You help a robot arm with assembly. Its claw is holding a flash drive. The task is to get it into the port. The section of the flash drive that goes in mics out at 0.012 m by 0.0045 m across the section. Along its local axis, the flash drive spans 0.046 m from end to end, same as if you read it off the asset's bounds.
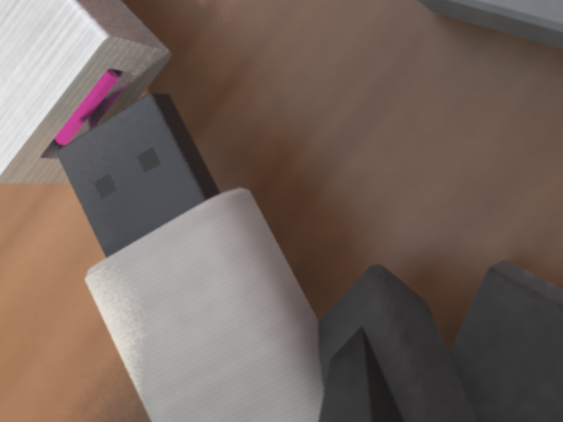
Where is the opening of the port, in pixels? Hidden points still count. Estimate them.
[88, 115]
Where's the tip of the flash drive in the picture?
[112, 121]
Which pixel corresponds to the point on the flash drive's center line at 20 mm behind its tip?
[203, 304]
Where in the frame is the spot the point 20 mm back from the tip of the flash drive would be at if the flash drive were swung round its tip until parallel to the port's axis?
[239, 268]
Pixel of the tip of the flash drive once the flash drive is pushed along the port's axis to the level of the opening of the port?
[90, 96]
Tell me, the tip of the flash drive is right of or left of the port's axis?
Right
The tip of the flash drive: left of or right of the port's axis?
Right
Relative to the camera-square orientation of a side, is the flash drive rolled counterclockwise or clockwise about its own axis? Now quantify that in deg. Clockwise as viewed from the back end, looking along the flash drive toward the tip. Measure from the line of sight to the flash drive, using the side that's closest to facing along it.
25° counterclockwise
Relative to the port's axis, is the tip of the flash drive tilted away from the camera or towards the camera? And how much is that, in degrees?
16° towards
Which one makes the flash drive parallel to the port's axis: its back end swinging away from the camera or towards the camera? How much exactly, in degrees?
16° towards
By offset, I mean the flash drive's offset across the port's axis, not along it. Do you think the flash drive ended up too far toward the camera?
Yes
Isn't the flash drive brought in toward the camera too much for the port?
Yes
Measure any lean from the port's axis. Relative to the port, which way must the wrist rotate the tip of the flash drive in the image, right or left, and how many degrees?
Left, 14 degrees
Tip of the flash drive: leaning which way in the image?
Right
